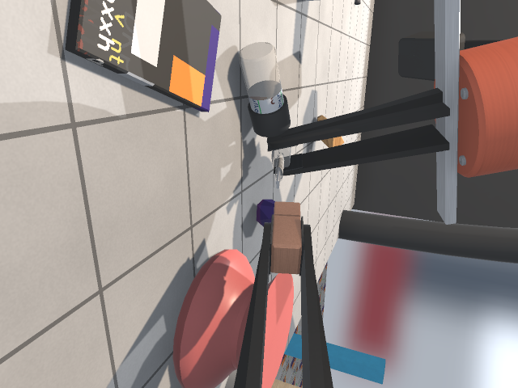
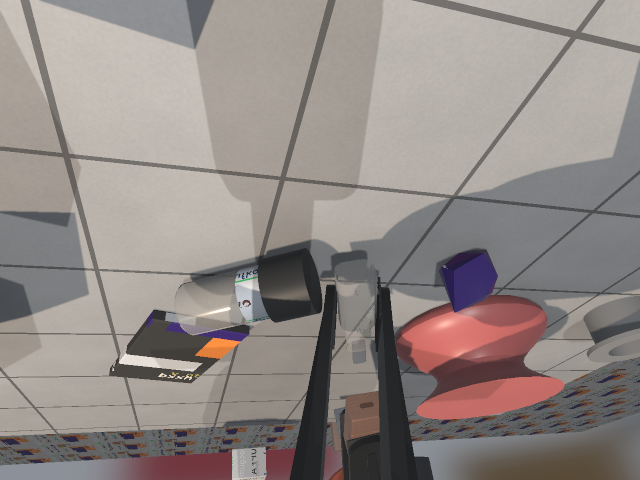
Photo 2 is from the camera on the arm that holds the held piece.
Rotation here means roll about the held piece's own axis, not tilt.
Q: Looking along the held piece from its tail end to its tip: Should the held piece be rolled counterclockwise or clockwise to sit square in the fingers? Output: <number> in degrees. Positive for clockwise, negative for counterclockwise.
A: 13
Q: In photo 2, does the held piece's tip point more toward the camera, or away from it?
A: Away
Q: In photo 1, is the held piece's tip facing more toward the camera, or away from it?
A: Toward
